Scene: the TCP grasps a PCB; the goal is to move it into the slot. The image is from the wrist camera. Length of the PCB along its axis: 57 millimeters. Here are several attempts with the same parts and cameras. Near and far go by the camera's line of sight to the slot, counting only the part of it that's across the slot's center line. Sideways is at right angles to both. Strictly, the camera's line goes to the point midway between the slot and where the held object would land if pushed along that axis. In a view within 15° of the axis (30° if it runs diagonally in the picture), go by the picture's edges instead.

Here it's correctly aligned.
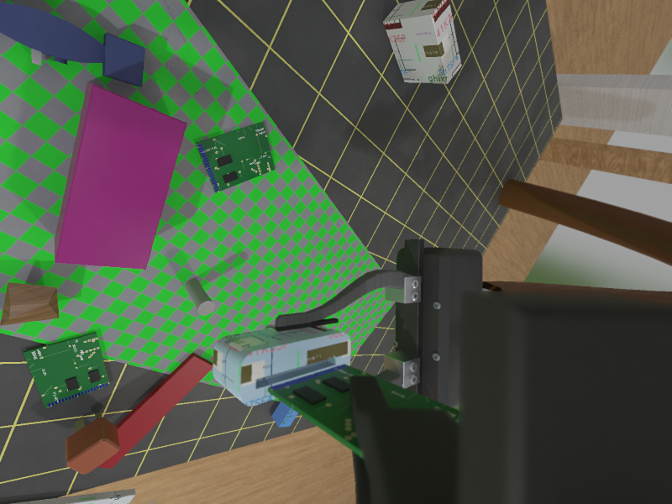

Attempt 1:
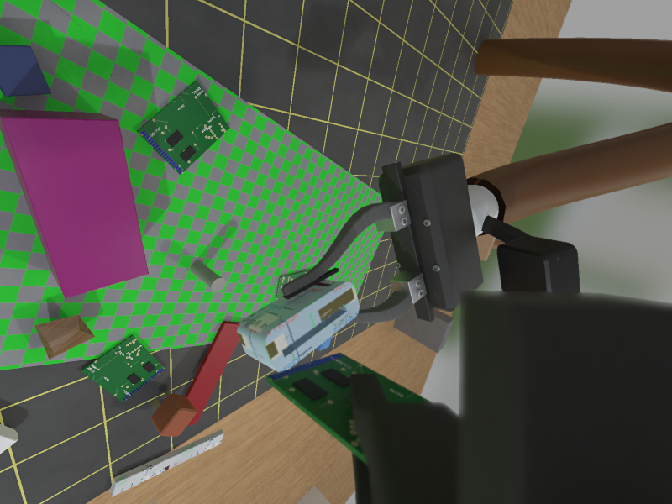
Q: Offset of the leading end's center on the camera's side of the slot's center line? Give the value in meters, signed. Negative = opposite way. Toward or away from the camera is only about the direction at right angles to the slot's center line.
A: +0.012
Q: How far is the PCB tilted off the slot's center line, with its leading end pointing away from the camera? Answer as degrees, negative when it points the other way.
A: -8
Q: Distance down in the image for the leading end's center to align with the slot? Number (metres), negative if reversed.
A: -0.016
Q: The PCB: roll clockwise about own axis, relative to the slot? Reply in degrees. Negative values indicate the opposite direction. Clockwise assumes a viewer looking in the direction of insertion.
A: +23
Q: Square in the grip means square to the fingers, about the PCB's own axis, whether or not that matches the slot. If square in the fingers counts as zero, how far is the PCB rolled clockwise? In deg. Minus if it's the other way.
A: 0
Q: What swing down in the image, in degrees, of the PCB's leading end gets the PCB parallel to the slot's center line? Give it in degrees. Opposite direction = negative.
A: +6
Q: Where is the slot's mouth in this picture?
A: [317, 329]
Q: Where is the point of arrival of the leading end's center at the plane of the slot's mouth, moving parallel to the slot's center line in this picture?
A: [286, 355]

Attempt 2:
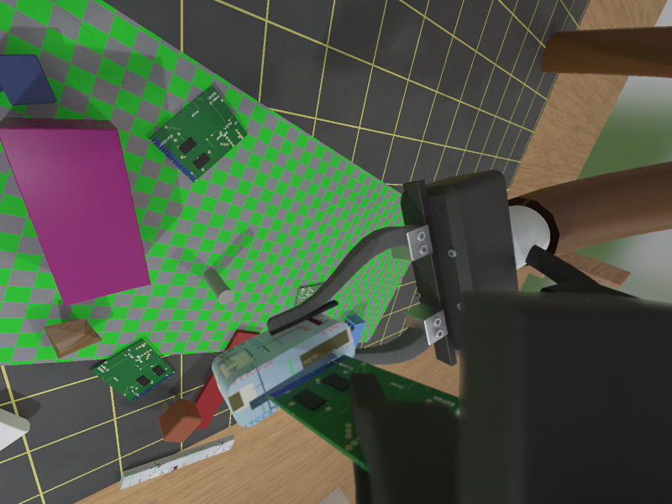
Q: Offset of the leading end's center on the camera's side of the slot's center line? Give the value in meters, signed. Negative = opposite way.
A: -0.002
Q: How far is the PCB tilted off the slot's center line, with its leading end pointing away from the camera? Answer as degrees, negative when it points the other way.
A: -4
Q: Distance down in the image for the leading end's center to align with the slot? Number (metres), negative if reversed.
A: +0.004
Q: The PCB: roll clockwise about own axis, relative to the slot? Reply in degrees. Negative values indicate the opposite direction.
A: +10
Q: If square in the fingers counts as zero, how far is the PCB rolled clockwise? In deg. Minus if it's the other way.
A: -11
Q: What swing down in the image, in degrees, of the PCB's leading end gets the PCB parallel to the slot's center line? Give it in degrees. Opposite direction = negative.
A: -8
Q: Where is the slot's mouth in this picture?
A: [297, 377]
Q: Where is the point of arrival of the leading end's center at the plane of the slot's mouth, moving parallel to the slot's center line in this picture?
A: [306, 371]

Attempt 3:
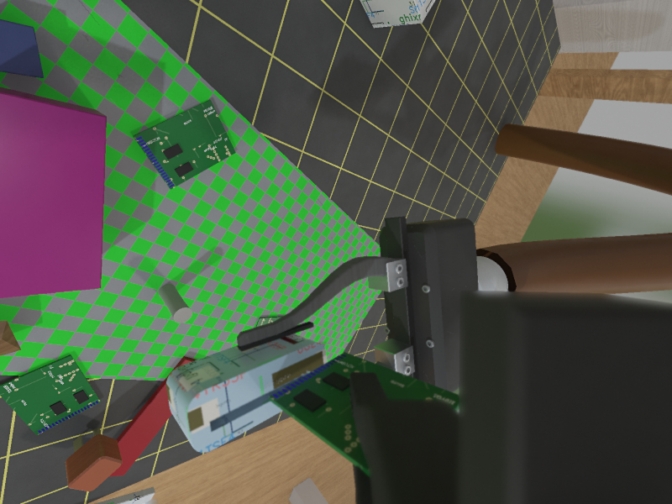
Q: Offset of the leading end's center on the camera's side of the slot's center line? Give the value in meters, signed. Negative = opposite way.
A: -0.012
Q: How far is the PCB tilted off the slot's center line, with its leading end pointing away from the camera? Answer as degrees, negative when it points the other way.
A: 0
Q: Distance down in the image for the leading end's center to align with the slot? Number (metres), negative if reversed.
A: +0.016
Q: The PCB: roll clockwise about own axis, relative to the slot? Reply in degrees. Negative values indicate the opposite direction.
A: -4
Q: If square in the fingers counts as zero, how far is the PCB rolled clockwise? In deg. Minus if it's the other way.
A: -13
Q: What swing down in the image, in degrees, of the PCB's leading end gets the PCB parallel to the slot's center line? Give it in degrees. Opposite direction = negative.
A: 0
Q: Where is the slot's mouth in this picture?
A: [266, 398]
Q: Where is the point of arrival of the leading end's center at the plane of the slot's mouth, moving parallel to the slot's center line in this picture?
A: [308, 372]

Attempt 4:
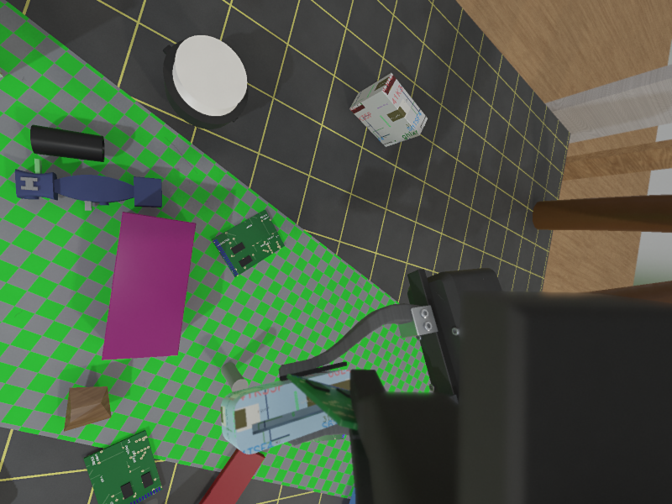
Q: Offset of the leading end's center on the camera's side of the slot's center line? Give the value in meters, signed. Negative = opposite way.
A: -0.008
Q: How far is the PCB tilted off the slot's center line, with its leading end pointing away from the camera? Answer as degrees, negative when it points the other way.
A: +5
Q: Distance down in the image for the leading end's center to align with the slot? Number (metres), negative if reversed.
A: +0.012
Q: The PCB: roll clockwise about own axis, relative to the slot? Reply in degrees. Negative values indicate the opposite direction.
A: +25
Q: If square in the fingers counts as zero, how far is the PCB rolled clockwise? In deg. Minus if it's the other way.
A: +21
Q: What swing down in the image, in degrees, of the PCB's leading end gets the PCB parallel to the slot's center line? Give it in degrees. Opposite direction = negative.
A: +12
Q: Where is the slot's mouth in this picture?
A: [301, 414]
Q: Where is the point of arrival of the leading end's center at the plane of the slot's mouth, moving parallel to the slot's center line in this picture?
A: [321, 386]

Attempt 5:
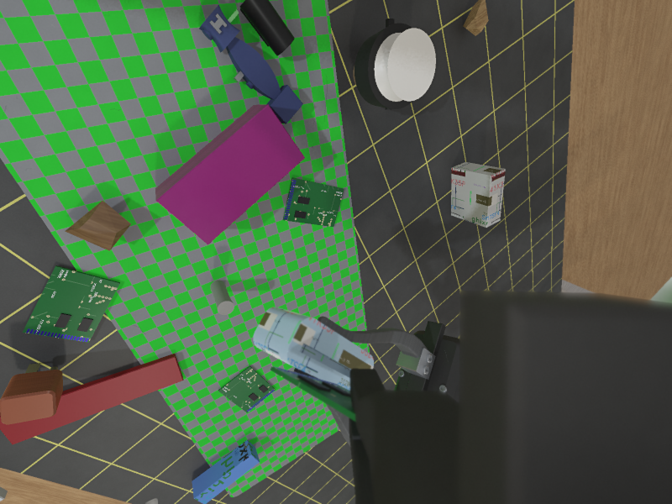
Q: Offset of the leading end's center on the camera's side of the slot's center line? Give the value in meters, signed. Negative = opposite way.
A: +0.015
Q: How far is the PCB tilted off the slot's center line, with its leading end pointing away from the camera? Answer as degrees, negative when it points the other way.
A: -3
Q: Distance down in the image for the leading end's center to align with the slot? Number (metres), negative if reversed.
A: -0.010
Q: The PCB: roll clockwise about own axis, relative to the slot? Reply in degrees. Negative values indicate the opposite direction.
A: -6
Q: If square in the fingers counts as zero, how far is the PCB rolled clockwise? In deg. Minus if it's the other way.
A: +26
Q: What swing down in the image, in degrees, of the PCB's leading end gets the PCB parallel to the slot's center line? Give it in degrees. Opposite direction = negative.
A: +1
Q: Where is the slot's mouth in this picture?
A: [331, 363]
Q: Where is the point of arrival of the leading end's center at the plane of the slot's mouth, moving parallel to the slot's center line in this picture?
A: [301, 374]

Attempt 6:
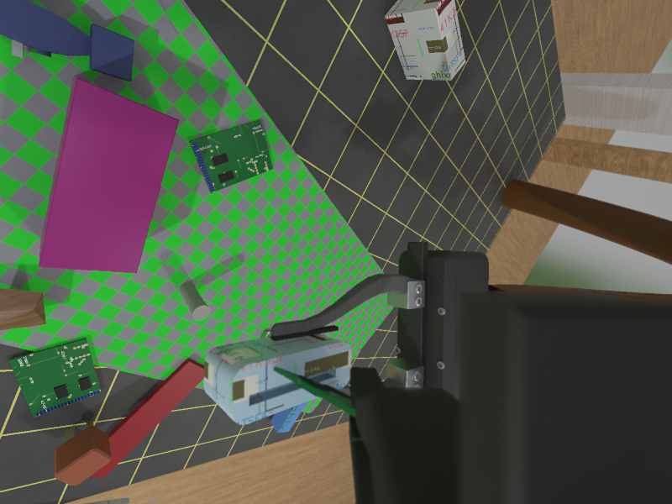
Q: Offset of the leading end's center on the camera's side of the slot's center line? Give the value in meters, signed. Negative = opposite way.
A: -0.005
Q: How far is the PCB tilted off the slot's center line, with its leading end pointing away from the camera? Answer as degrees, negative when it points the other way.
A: 0
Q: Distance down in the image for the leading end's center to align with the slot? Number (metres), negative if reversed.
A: +0.004
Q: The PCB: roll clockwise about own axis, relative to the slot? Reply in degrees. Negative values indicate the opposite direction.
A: +29
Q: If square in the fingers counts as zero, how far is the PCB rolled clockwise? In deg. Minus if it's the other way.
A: +29
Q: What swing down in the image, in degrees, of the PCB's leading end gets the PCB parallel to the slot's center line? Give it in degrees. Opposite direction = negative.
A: 0
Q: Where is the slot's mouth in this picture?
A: [297, 384]
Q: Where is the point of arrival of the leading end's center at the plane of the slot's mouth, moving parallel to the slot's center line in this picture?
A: [309, 381]

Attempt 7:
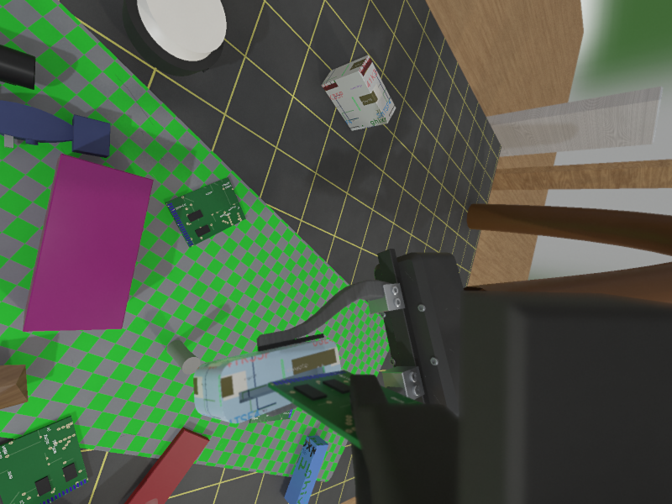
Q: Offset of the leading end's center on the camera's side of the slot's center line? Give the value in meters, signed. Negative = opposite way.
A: -0.008
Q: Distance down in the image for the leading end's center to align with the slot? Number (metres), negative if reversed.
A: +0.002
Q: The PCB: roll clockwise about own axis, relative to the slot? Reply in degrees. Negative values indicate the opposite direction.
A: +7
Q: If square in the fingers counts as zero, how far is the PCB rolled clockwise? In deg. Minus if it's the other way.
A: +7
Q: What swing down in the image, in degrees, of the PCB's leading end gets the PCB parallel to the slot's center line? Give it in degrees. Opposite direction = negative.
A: +16
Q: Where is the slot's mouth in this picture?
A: [287, 382]
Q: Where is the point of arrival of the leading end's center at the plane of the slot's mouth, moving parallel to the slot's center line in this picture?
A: [302, 377]
